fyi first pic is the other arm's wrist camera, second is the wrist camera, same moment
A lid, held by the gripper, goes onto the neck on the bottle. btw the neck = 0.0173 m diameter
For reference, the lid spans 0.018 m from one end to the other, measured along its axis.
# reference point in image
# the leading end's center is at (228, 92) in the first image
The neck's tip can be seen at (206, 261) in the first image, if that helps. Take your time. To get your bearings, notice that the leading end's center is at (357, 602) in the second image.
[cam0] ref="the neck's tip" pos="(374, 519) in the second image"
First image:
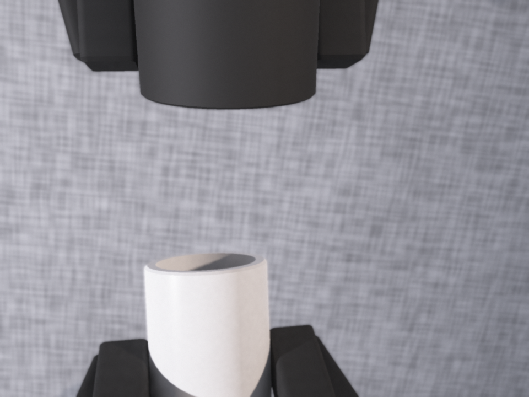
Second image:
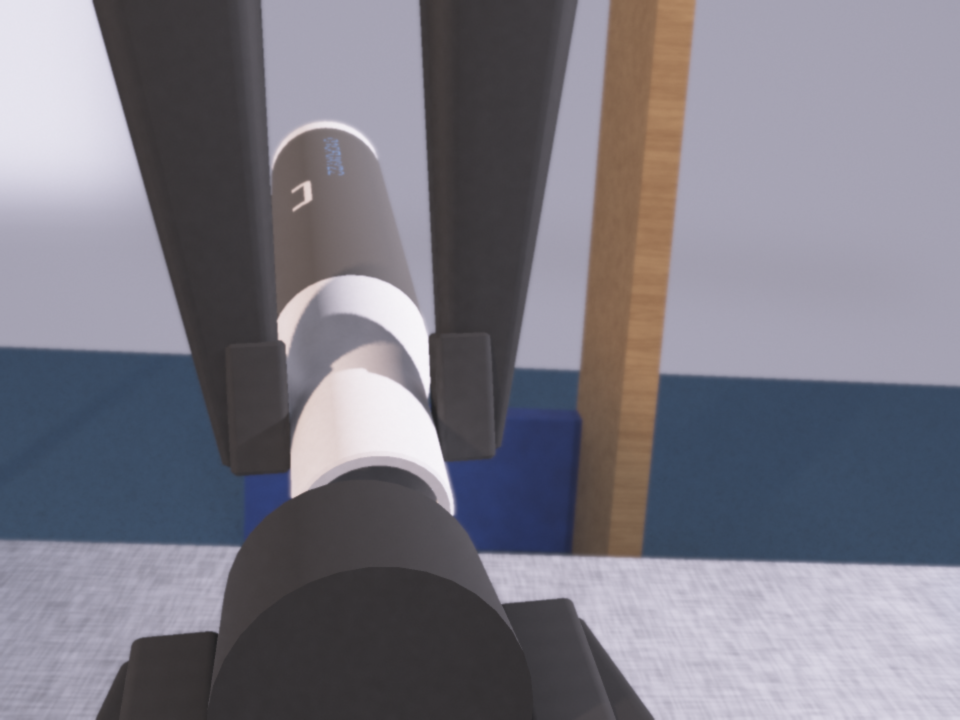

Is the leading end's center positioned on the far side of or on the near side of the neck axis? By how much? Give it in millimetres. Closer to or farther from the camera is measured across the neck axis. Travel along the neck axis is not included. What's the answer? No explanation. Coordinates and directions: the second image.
10 mm to the near side
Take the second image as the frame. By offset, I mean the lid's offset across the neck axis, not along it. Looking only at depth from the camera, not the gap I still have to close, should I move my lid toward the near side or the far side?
Toward the far side.
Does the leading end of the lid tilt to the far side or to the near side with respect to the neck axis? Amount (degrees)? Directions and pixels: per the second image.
17 deg to the far side
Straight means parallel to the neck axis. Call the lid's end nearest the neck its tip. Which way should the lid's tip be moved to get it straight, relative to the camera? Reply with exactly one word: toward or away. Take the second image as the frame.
toward
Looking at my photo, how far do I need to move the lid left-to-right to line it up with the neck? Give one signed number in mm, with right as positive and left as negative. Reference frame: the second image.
+3 mm
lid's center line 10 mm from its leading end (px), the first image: (227, 7)
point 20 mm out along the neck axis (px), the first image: (199, 120)
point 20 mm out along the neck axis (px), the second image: (393, 657)
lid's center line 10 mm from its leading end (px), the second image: (365, 661)
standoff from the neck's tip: 23 mm
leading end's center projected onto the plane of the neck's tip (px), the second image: (341, 449)
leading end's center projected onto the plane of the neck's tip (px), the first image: (236, 271)
